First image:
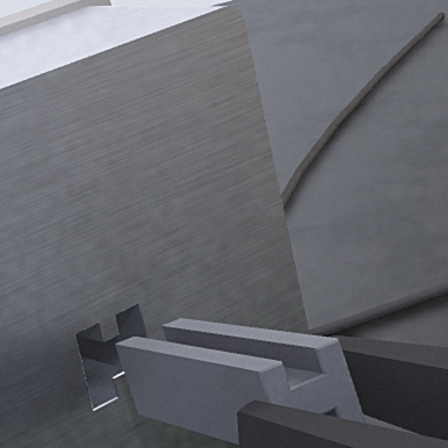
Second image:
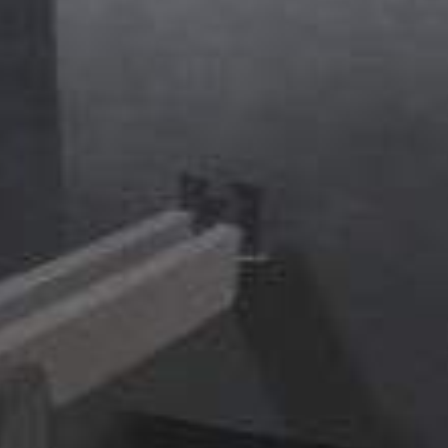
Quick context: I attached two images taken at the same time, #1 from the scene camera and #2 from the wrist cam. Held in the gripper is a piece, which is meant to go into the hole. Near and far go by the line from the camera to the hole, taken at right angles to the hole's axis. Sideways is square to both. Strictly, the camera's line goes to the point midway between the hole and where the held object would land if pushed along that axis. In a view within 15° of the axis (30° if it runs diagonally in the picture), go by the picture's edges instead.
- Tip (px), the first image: (159, 365)
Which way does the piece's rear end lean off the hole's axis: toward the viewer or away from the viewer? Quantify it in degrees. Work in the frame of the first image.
Toward, 20 deg
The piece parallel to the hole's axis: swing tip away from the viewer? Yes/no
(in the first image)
No
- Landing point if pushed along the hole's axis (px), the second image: (223, 218)
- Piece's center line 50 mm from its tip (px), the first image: (275, 390)
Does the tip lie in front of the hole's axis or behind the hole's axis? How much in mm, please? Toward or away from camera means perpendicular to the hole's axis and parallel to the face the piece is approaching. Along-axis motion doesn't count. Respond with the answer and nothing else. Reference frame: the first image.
Behind, 0.5 mm
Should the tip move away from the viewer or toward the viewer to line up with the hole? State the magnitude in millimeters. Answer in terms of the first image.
Toward, 0.5 mm
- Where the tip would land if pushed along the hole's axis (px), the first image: (119, 355)
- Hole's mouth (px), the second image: (219, 217)
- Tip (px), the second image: (204, 255)
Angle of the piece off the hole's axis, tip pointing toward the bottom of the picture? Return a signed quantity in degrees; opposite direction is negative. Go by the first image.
1
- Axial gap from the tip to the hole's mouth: 11.1 mm
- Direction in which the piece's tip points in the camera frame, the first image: [-0.33, 0.08, 0.94]
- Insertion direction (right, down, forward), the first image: [-0.62, -0.05, 0.78]
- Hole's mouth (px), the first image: (116, 356)
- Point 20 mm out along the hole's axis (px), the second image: (183, 286)
